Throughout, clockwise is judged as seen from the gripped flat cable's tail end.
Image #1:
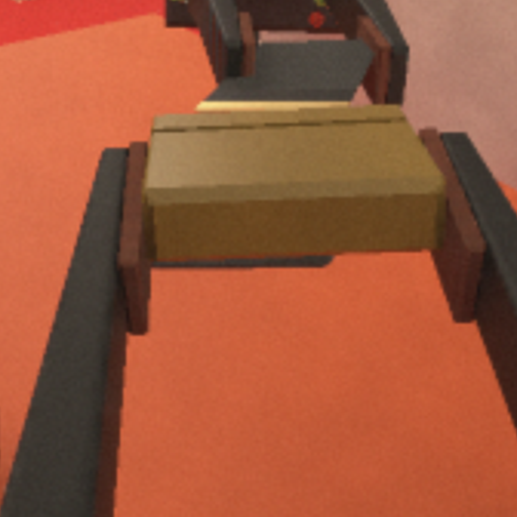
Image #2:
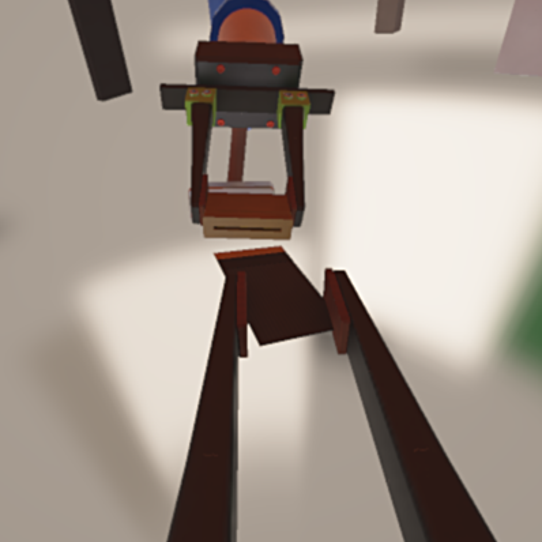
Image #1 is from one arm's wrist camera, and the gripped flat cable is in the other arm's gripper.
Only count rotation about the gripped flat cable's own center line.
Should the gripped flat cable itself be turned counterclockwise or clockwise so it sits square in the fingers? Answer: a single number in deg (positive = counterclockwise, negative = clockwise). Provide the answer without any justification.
11
